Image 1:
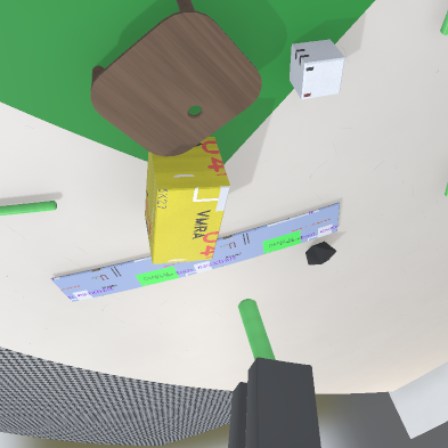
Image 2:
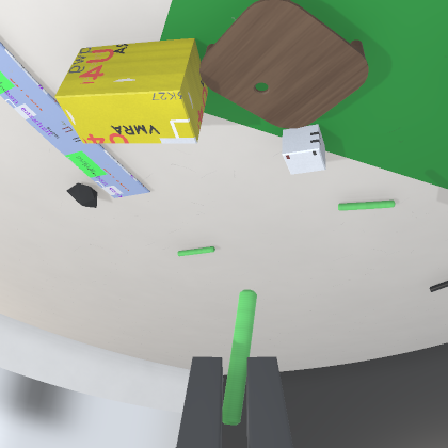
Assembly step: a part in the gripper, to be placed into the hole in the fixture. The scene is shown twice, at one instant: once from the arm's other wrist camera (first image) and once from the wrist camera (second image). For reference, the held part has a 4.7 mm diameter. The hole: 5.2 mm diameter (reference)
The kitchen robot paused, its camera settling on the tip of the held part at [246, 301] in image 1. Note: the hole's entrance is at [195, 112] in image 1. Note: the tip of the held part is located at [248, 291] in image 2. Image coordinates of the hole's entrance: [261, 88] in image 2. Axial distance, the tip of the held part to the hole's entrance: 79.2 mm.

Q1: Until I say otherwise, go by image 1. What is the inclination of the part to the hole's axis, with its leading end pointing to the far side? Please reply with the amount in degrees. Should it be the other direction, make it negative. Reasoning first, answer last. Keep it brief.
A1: If it were straight, the part would be seen about 65° from end-on
It's seen about 67° from end-on
Its rear end leans 67 - 65 = 2° to the far side, so its leading end points to the near side
So: -2
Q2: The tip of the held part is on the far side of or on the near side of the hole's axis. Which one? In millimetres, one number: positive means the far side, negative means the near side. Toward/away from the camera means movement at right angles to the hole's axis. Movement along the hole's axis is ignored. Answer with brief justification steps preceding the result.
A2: Image 1: leading end at [246, 301], hole at [195, 112]
Image 2: leading end at [248, 291], hole at [261, 88]
Let g be the gap along the axis, d the offset away from image 1's camera, and s the offset to the right in image 1
s ≈ -1.8 mm
In image 1 it looks 48.5 mm out along the axis: 0.64 g + 0.77 d + 0.01 s = 48.5
In image 2 it looks 1.1 mm across the axis (right is positive): -0.88 d + 0.47 s = 1.1
Solving: g = 78.5 mm, d = -2.2 mm
So: -2.2
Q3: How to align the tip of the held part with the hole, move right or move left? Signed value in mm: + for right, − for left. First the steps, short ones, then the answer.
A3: Leading end at [246, 301], hole at [195, 112]
Gap along the axis ≈ 79.2 mm
Pushed straight in, it lands at [189, 108]
Its miss has a component of 4.7 px left
Scale that way ≈ 2.67 px/mm
Offset = 4.7 / 2.67 = 1.8 mm
So: 1.8
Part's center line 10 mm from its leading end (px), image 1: [257, 336]
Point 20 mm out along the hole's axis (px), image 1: [205, 147]
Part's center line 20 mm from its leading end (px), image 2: [238, 364]
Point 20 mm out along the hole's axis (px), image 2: [258, 128]
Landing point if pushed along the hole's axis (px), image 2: [265, 83]
